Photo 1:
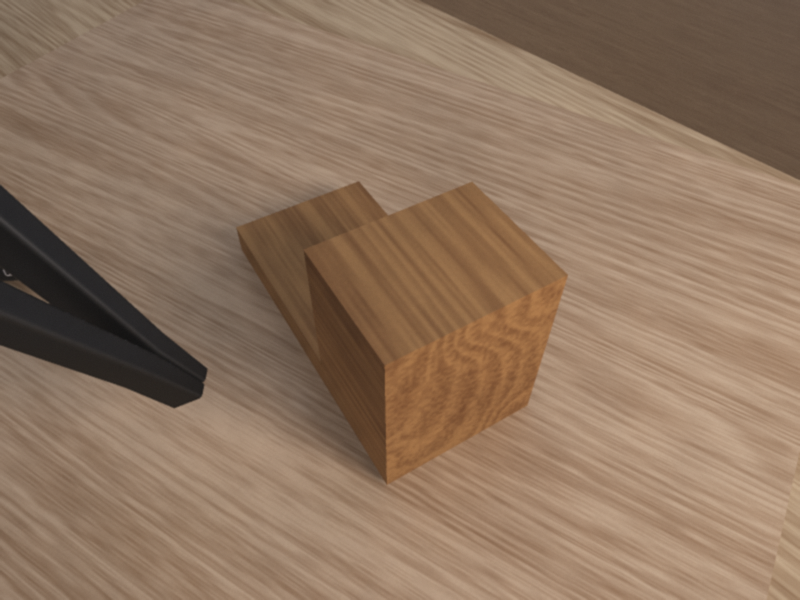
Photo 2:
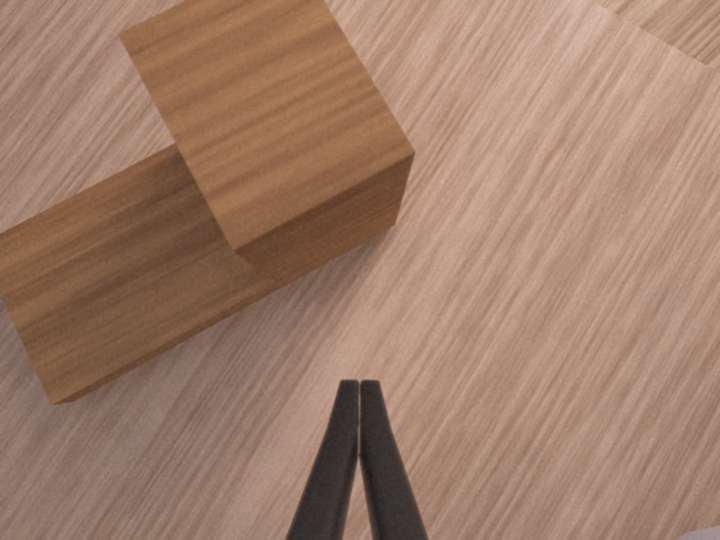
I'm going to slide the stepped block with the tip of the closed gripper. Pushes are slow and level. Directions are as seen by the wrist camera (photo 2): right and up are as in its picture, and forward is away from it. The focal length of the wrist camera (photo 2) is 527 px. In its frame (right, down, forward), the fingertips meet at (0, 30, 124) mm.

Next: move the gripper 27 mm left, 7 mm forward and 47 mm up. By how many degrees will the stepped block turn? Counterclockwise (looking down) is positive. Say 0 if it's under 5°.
0
